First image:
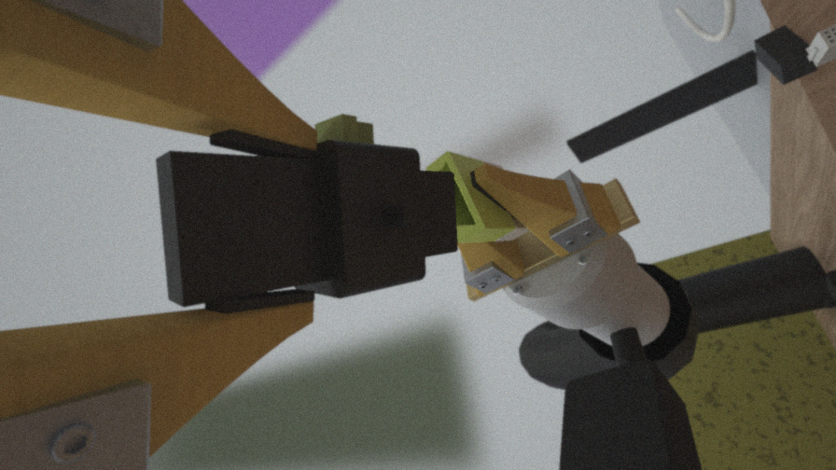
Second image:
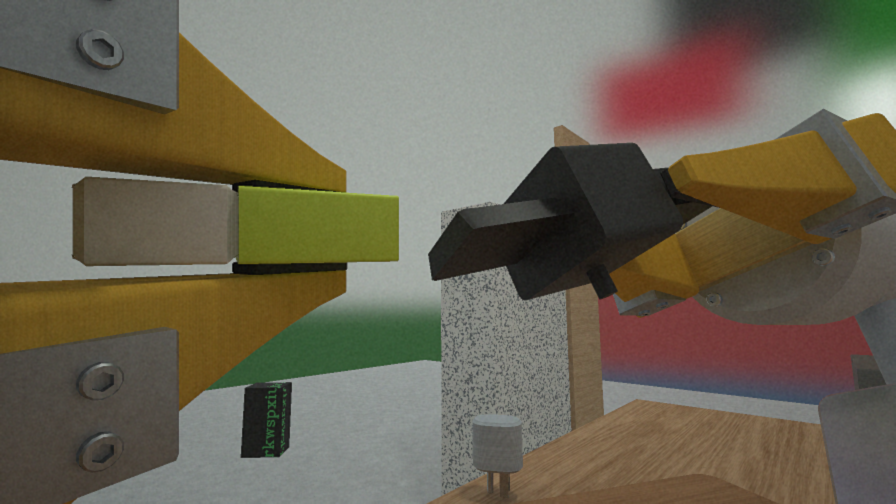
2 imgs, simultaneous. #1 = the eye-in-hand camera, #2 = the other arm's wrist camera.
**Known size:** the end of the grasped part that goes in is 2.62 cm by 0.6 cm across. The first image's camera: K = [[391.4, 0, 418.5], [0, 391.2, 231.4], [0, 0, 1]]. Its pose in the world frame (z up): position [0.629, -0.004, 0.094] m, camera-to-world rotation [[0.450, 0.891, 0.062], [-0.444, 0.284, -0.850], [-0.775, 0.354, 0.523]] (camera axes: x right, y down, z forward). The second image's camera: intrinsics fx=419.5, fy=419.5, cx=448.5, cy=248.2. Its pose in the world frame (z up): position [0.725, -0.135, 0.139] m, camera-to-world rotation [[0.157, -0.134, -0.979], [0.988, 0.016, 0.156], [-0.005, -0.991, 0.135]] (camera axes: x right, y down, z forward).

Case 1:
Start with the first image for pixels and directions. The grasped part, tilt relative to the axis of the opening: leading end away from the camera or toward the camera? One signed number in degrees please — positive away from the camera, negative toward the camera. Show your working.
Leading end at (449, 212)
50 mm back along its center line: (315, 220)
If it were straight, that would be at (332, 205)
The difference has a component of 17.2 px away from the camera
At about 2.72 px/mm, that's 17.2 / 2.72 = 6.3 mm
Its back end leans asin(6.3 / 50) = 7° that way, so its leading end points toward the camera
So: -7

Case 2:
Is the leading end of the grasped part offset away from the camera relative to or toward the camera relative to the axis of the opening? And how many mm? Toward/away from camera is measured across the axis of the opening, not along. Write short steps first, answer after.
The first image: leading end at (449, 212), opening at (453, 196)
The second image: leading end at (445, 246), opening at (372, 231)
Let g be the gap along the axis, d the offset away from the first image's camera, and s the offset downward in the first image
s ≈ 5.6 mm
In the first image it looks 0.8 mm out along the axis: 0.54 g + 0.84 d - 0.03 s = 0.8
In the second image it looks 15.8 mm out along the axis: 0.95 g - 0.18 d + 0.24 s = 15.8
Solving: g = 13.8 mm, d = -7.7 mm
So: Toward, 7.7 mm

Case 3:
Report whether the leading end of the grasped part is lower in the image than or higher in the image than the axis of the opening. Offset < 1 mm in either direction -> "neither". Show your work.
Leading end at (449, 212), opening at (453, 196)
Gap along the axis ≈ 13.7 mm
Pushed straight in, it lands at (470, 213)
Its miss has a component of 15.2 px down in the image
Scale that way ≈ 2.73 px/mm
Offset = 15.2 / 2.73 = 5.6 mm
So: Lower

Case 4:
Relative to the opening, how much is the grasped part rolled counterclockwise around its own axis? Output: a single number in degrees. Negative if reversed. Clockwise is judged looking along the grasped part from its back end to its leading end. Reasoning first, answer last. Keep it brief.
Across its leading end, its midline runs from (447, 175) to (451, 248)
Matched to the opening, that would run from (435, 181) to (464, 244)
So it's rolled about 27° clockwise
So: -27

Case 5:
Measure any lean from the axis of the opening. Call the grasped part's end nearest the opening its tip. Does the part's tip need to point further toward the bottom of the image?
Yes

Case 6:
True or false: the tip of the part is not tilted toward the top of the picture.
False
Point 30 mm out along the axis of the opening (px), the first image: (402, 190)
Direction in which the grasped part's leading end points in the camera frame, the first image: [0.71, -0.08, 0.70]
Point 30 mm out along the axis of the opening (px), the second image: (486, 233)
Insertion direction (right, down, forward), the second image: [-0.89, 0.00, -0.46]
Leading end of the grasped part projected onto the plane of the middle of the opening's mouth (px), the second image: (385, 245)

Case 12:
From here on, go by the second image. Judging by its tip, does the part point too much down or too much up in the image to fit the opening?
down

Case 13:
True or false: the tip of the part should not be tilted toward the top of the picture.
False
